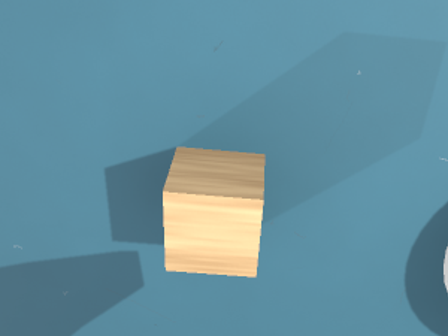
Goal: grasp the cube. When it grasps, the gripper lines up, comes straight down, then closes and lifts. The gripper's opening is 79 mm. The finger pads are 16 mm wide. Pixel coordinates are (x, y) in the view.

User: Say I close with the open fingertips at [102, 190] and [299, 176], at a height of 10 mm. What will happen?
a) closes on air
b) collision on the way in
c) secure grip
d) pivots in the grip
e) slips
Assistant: c
